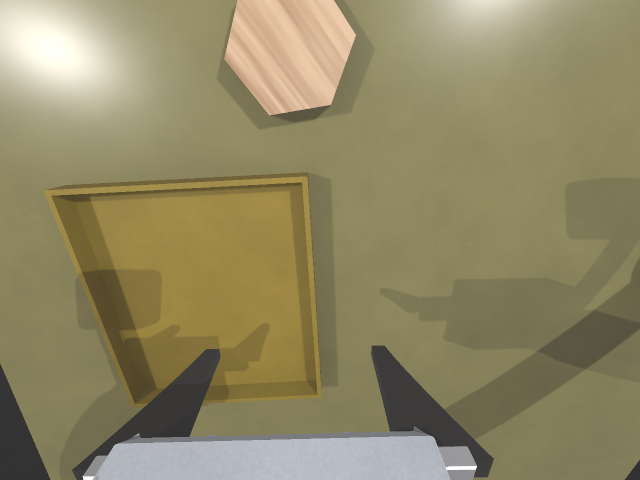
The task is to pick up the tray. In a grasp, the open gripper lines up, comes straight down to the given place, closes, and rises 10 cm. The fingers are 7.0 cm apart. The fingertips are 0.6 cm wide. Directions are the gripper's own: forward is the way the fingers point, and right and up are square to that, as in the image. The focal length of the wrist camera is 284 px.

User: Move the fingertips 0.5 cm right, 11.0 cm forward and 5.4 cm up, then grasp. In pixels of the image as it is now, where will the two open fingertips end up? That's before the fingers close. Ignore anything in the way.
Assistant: [262, 187] and [355, 186]

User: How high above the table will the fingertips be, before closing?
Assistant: 0.7 cm

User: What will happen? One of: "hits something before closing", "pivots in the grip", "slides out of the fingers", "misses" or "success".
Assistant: success
